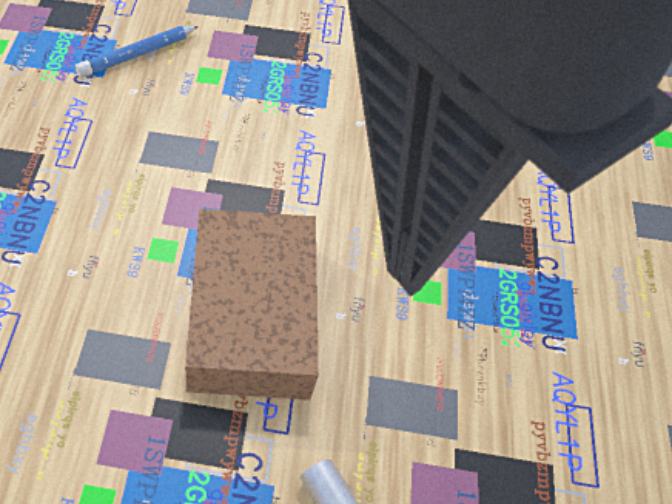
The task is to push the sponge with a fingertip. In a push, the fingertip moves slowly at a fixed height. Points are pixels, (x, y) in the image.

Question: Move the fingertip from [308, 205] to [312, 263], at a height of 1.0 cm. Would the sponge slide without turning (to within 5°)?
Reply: No
